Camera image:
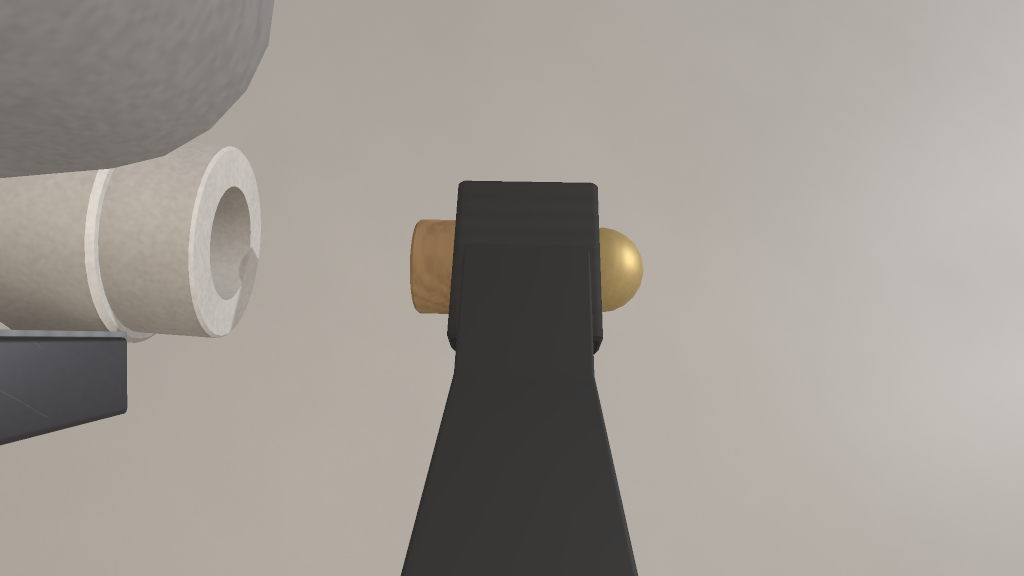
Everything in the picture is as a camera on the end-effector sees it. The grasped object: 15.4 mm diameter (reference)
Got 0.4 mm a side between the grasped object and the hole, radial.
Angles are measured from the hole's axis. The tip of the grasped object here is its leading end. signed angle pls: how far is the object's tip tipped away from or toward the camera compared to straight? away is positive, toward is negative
+8°
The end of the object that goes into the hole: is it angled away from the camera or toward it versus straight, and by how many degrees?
Away from the camera, 8°
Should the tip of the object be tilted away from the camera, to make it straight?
No
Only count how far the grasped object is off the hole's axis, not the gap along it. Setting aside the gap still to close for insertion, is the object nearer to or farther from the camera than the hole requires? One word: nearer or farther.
farther
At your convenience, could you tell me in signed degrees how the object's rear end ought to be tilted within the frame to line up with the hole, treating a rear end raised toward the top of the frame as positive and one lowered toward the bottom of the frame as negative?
-4°
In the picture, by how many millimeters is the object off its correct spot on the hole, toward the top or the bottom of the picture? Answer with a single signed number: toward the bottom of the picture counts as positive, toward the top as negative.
+0.8 mm
